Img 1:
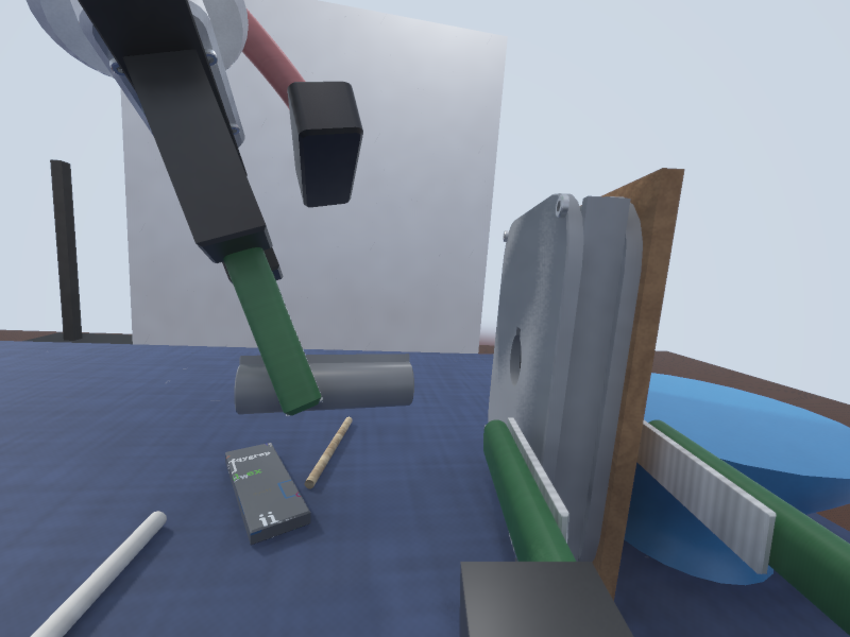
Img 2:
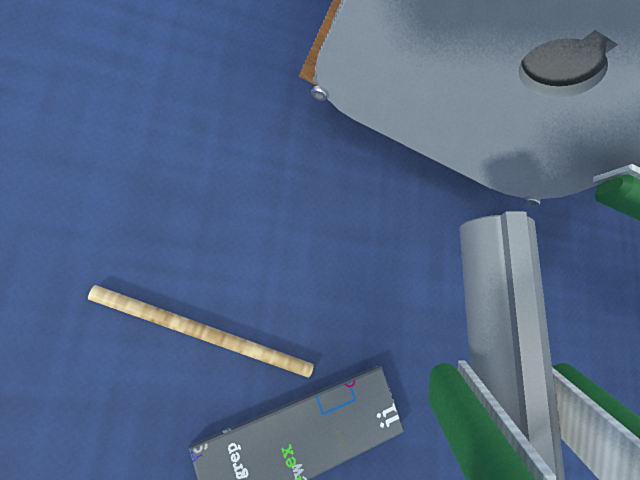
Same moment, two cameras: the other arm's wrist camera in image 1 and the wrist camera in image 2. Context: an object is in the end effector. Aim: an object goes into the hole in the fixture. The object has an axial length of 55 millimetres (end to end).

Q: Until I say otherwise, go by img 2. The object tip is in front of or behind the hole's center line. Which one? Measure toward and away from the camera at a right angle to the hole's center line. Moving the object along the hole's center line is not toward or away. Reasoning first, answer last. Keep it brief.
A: Img 2: tip at (495, 224), hole at (561, 70)
Img 1: tip at (409, 383), hole at (515, 360)
Let g be the gap along the axis, d the offset away from img 2's camera, and s the offset to the right in img 2
s ≈ -7.2 mm
In img 2 it looks 32.3 mm out along the axis: 0.71 g + 0.7 d + 0.03 s = 32.3
In img 1 it looks 36.4 mm out along the axis: 0.98 g - 0.08 d - 0.19 s = 36.4
Solving: g = 36.5 mm, d = 9.4 mm
Final answer: Behind
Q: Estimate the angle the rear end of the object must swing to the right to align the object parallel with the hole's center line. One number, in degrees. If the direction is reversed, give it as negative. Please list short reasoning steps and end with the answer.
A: Tip at (495, 224)
30 mm back along its center line: (509, 361)
If it were straight, that would be at (468, 353)
The difference has a component of 41.5 px to the right
At about 5.27 px/mm, that's 41.5 / 5.27 = 7.9 mm
Its rear end leans asin(7.9 / 30) = 15° that way, so its tip points to the left
Final answer: -15
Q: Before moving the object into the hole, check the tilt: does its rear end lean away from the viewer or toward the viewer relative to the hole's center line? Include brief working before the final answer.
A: If it were straight, the object would be seen about 63° from end-on
It's seen about 76° from end-on
Its rear end leans 76 - 63 = 13° away from the viewer, so its tip points toward the viewer
Final answer: Away
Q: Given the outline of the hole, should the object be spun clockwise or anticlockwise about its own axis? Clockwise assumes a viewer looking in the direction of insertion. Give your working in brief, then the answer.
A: Across its tip, its midline runs from (463, 224) to (528, 224)
Matched to the hole, that would run from (467, 221) to (522, 226)
So it's rolled about 18° anticlockwise
Final answer: Clockwise
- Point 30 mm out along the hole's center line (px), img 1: (429, 353)
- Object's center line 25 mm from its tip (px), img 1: (337, 385)
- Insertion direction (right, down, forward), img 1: [1.00, 0.08, -0.05]
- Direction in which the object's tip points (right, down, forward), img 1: [0.96, 0.02, 0.28]
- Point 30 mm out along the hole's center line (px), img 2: (541, 181)
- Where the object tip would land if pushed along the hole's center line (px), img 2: (522, 96)
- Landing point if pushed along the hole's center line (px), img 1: (511, 391)
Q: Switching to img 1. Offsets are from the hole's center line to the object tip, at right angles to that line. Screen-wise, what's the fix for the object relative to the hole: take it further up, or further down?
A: Take it further up on the screen.
